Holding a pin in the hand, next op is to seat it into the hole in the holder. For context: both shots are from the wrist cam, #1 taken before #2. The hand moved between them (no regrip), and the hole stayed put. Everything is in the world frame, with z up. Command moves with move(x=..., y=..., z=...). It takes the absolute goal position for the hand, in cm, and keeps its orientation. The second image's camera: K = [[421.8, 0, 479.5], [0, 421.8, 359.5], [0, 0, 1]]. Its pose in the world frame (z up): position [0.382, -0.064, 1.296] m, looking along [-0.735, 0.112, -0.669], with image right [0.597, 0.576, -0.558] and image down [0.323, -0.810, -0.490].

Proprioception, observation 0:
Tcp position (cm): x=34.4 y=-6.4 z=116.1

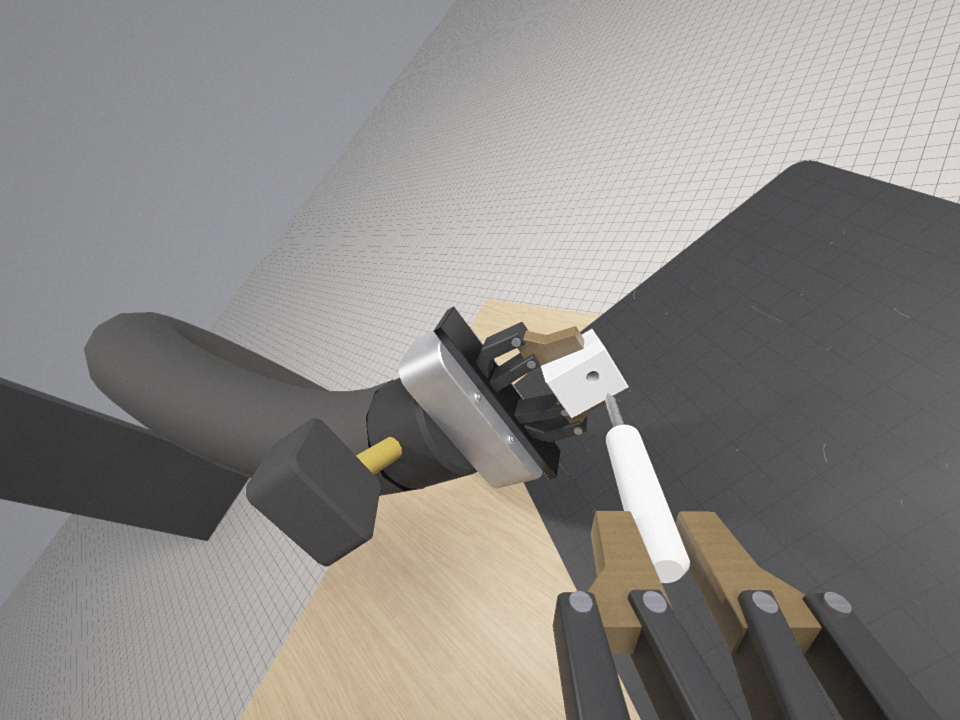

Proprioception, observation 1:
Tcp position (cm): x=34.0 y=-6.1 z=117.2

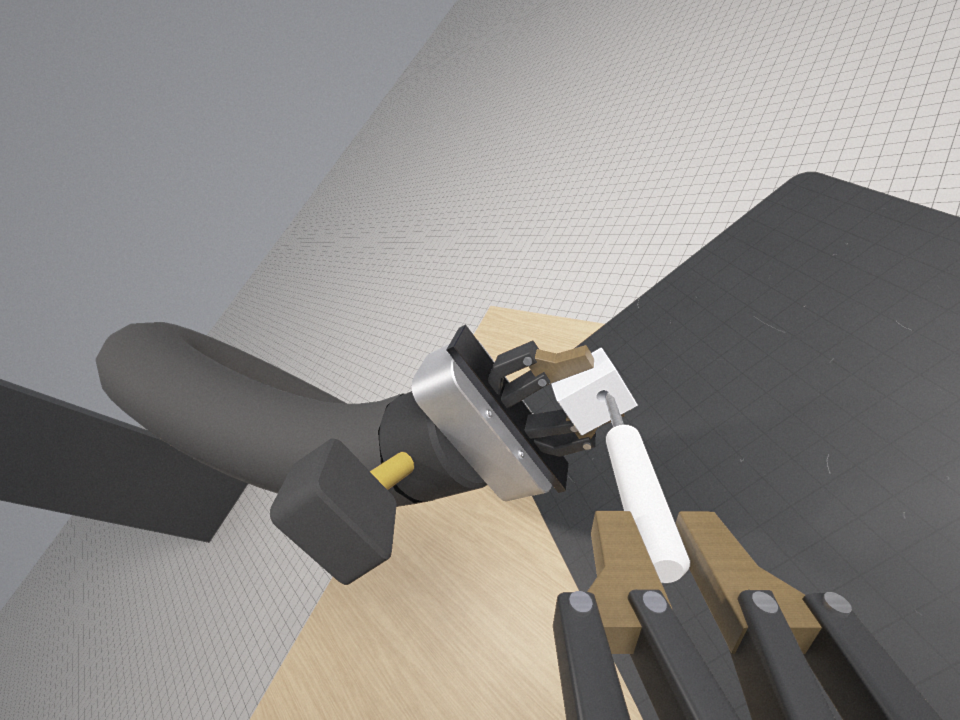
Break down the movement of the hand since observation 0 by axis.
x=-0.4 y=0.3 z=1.1
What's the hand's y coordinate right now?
-6.1 cm
